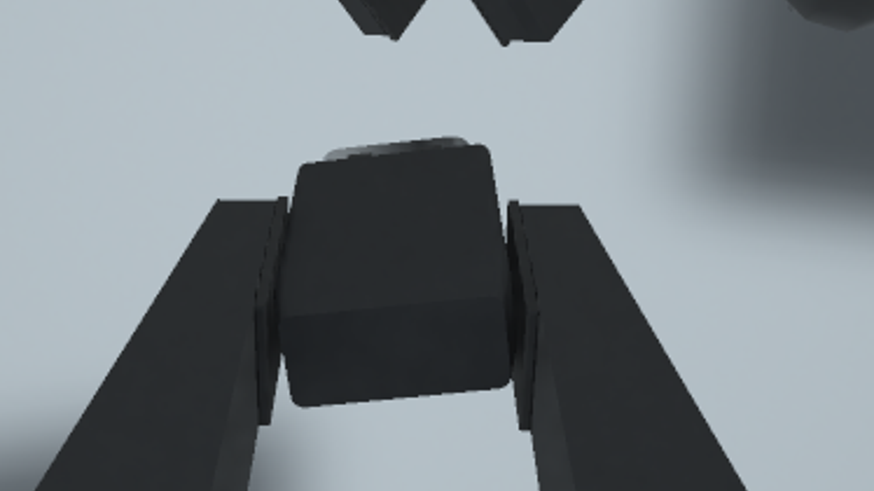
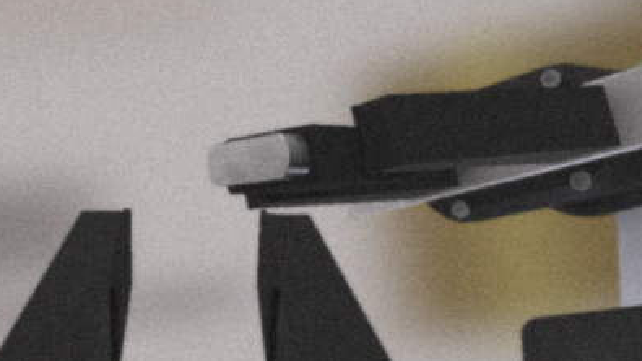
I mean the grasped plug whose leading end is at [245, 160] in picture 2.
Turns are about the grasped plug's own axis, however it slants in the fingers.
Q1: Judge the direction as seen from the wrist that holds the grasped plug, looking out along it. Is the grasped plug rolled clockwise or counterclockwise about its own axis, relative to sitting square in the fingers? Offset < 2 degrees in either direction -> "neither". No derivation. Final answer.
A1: counterclockwise
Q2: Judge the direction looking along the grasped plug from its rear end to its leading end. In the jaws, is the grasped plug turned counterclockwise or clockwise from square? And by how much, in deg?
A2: counterclockwise, 8 degrees
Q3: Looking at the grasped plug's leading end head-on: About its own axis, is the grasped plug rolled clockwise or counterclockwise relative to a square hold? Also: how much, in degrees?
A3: clockwise, 8 degrees
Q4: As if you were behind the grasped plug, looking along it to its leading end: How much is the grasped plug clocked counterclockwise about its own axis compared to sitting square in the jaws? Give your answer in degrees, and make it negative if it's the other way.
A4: 8
